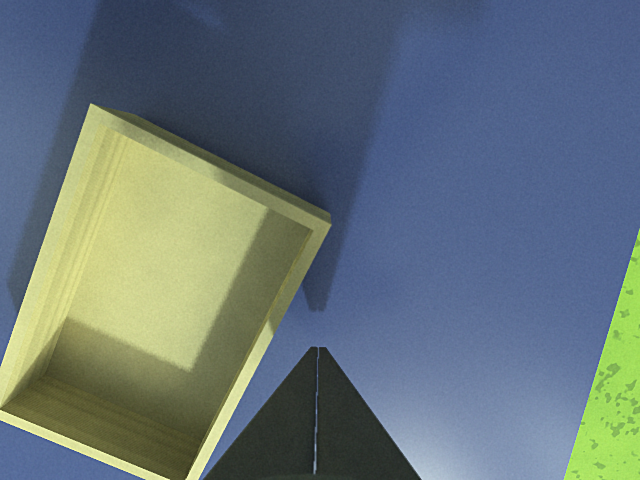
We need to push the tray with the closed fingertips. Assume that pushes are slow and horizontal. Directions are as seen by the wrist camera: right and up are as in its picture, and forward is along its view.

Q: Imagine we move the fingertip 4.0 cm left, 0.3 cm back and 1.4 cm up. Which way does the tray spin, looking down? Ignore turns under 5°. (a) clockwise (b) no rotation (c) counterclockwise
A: b

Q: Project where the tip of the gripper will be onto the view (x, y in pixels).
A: (207, 322)

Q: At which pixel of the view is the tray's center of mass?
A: (167, 306)

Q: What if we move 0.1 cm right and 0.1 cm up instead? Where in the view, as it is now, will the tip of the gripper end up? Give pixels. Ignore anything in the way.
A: (320, 353)

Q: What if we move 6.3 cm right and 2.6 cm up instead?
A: (488, 287)
